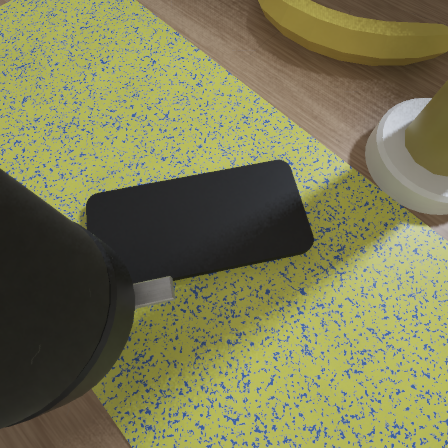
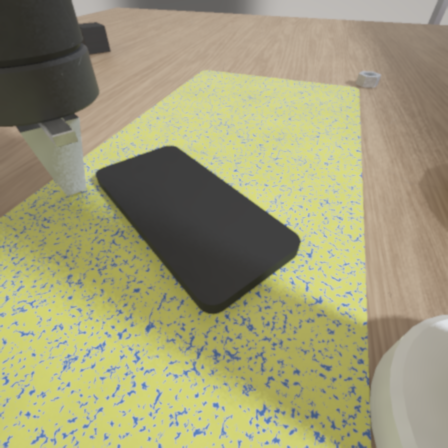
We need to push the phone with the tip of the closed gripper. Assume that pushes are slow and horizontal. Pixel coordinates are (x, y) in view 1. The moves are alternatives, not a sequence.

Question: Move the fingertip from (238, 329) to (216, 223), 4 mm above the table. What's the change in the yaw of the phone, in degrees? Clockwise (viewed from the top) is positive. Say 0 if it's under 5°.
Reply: -13

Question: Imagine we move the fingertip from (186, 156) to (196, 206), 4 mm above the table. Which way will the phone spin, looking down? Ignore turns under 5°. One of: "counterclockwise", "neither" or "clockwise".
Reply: neither

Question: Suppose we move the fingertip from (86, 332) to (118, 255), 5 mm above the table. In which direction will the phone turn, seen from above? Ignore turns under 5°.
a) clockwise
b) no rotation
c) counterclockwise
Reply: a
